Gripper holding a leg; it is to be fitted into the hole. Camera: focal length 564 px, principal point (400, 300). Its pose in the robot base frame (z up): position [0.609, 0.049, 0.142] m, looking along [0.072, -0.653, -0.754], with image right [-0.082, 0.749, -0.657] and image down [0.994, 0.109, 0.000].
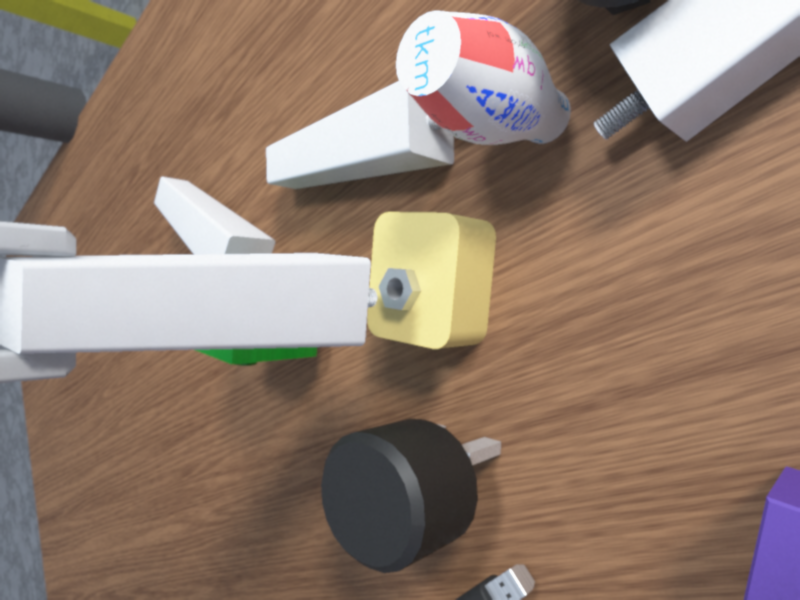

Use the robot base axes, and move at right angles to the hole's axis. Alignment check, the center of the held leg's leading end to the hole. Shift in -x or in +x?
-x
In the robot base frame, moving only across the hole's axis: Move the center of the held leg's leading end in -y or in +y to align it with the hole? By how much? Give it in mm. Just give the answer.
0 mm
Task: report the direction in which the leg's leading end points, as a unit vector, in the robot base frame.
[-0.01, -0.02, -1.00]
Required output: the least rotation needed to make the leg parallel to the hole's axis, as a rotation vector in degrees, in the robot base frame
[1, -1, 0]
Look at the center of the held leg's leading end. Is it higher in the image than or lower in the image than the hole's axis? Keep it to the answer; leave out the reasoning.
Lower
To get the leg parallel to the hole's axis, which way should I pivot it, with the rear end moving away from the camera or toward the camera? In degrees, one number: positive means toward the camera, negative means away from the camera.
-1
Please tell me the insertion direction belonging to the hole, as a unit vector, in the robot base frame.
[0.00, 0.00, -1.00]
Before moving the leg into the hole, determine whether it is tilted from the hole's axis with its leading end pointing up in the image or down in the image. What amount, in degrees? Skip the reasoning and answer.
Up, 1°
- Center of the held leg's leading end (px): (370, 297)
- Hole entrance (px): (394, 288)
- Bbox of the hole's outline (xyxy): [386, 277, 403, 299]
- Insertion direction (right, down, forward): [0.66, 0.00, 0.75]
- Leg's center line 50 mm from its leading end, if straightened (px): (221, 296)
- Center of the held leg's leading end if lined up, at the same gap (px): (371, 288)
